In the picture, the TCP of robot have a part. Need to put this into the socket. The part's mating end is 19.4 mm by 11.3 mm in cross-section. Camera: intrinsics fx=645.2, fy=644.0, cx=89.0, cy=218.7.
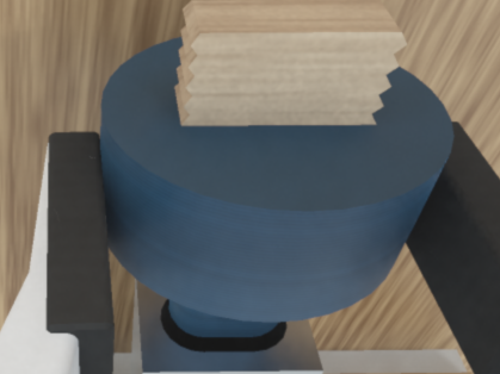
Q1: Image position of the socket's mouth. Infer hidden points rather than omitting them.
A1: (223, 318)
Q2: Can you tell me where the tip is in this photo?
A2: (223, 311)
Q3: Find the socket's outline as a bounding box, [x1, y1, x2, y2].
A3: [160, 287, 286, 352]
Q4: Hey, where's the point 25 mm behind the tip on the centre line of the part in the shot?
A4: (247, 210)
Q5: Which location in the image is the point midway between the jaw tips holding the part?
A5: (247, 165)
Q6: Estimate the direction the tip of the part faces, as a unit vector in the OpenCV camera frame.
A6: [0.01, 0.71, 0.71]
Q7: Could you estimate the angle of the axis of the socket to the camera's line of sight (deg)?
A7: 37.4
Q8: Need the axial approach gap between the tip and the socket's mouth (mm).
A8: 0
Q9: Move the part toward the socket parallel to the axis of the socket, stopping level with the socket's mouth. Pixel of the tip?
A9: (223, 312)
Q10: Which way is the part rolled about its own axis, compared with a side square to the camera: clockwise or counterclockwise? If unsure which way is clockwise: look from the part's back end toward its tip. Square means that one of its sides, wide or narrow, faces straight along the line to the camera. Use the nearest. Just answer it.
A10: Counterclockwise
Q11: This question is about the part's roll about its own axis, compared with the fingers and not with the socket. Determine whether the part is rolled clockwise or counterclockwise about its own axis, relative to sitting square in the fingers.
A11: Clockwise
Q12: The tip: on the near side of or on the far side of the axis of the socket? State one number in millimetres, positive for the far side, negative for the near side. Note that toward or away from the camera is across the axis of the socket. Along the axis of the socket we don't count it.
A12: 1
